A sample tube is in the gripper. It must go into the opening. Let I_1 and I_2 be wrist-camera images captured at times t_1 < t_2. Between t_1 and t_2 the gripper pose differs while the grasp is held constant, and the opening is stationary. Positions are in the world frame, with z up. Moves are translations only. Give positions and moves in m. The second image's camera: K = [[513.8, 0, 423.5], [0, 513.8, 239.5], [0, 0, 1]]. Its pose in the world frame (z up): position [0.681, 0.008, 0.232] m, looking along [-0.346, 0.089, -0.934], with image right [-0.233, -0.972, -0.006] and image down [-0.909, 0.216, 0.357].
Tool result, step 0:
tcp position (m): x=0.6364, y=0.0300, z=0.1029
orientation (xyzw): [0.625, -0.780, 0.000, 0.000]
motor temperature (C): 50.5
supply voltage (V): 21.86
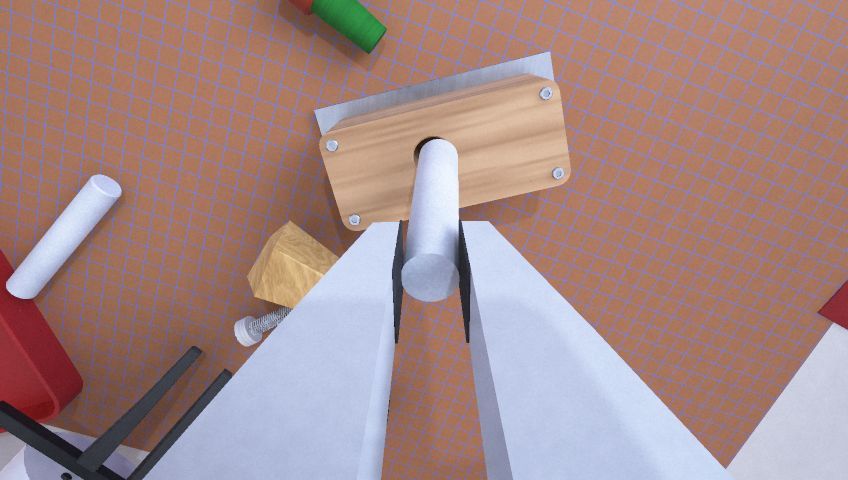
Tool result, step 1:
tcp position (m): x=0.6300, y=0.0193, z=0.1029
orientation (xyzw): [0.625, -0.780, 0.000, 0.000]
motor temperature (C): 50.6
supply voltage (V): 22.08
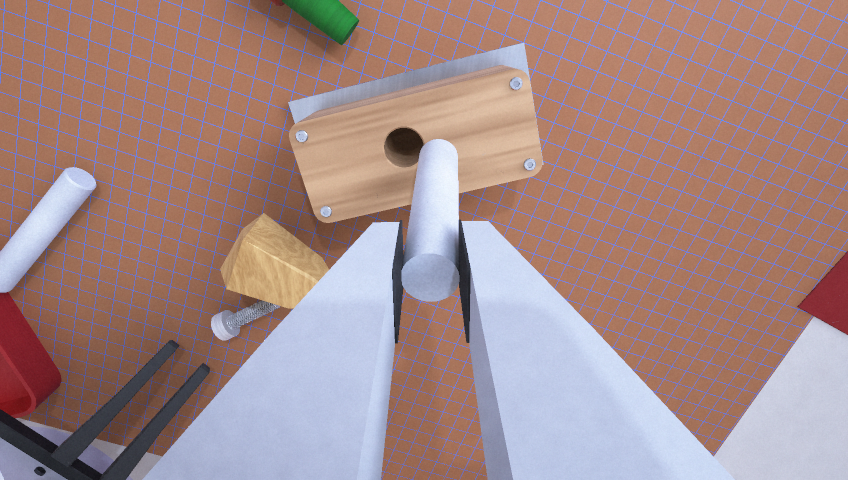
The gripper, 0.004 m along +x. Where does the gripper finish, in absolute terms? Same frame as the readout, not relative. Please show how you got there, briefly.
Now at x=0.6300, y=0.0193, z=0.1029
Move by x=0.0040, y=0.0000, z=0.0000
x: 0.6300 + 0.0040 = 0.6340
y: 0.0193 + 0.0000 = 0.0193
z: 0.1029 + 0.0000 = 0.1029
So: x=0.6340, y=0.0193, z=0.1029
